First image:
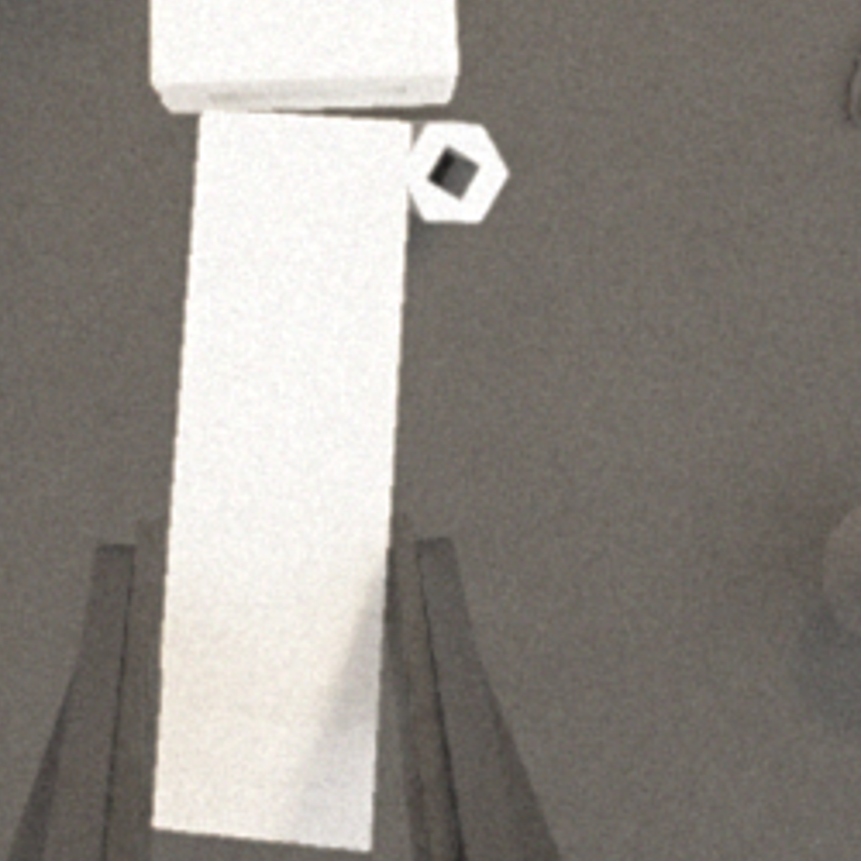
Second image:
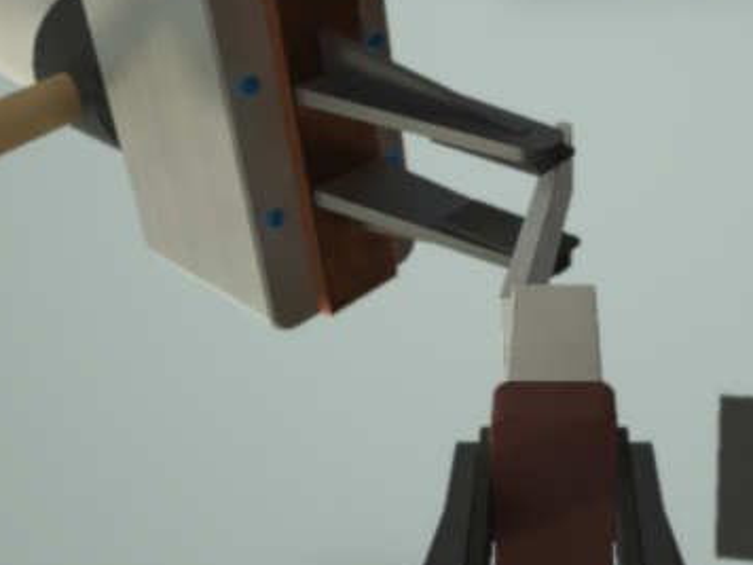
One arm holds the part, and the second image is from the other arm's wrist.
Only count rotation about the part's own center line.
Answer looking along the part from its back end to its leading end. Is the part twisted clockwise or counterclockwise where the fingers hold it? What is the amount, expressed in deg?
4° counterclockwise
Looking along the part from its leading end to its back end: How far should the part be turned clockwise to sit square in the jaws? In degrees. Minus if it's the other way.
-4
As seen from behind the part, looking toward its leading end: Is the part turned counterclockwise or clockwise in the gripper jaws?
Counterclockwise
